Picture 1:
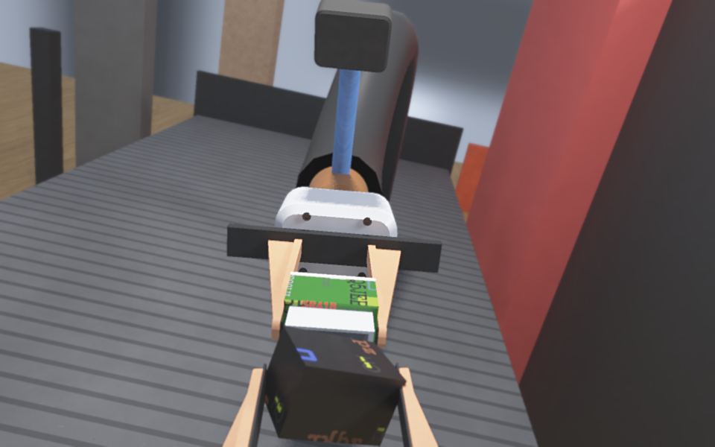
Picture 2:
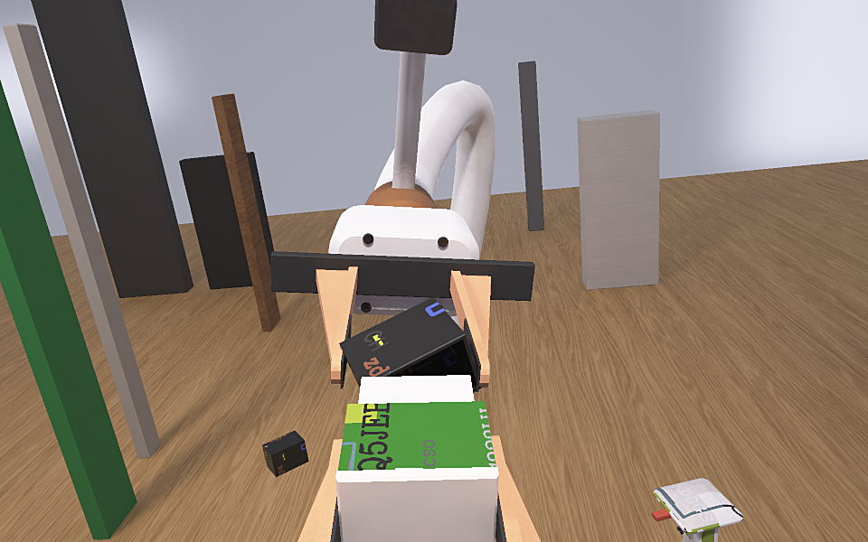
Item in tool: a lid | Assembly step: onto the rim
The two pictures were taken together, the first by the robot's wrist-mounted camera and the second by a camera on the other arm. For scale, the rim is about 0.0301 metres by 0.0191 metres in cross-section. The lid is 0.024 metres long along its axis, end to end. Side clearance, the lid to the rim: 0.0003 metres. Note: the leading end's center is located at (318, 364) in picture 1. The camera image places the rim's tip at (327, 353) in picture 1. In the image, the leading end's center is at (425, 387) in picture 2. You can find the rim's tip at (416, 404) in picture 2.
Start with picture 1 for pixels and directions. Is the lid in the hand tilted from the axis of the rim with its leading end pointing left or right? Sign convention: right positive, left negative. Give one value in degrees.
-21

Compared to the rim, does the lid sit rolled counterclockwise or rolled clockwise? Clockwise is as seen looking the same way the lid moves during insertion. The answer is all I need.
clockwise

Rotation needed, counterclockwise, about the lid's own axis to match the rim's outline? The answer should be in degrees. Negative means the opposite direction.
17

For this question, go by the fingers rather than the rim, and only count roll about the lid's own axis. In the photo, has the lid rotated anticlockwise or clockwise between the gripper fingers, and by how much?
It has rotated 21° clockwise between the fingers.

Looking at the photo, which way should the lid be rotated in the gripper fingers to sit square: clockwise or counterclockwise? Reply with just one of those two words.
counterclockwise

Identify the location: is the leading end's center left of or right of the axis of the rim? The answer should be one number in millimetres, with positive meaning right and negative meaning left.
-2.8

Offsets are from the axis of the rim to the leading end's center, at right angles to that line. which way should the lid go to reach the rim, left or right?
right
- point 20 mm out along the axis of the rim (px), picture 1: (325, 387)
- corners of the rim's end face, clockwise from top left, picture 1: (285, 324), (374, 331), (368, 380), (282, 374)
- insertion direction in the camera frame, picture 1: [-0.02, -0.28, 0.96]
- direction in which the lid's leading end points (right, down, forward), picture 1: [-0.38, -0.27, 0.88]
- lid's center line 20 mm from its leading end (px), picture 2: (401, 352)
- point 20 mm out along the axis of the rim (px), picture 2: (415, 364)
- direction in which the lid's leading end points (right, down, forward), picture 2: [0.39, 0.41, -0.83]
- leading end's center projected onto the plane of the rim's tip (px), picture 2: (426, 403)
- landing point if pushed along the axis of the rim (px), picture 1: (319, 352)
